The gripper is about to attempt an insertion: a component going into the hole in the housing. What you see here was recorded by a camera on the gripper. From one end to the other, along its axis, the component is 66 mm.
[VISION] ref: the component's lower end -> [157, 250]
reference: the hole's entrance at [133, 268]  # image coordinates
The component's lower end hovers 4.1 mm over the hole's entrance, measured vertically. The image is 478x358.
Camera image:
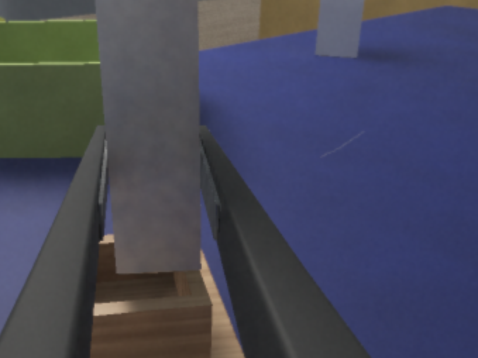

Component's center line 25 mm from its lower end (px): [152, 159]
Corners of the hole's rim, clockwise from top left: [84, 244], [173, 237], [192, 295], [86, 304]
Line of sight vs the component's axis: 56.0°
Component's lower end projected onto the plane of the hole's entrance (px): [157, 264]
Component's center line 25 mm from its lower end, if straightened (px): [156, 159]

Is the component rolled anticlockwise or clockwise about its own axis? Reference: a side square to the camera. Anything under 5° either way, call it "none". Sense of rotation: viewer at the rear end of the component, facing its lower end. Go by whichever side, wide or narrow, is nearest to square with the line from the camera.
none

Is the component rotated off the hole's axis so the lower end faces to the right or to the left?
Right

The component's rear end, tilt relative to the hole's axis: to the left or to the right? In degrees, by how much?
Left, 1.7°

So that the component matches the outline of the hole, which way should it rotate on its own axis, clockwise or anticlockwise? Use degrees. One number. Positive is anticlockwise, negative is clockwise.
6.0

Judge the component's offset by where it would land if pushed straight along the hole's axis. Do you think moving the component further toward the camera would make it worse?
No

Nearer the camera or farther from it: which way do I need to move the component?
Nearer the camera.

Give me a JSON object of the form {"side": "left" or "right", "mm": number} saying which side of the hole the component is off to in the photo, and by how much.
{"side": "right", "mm": 5.9}
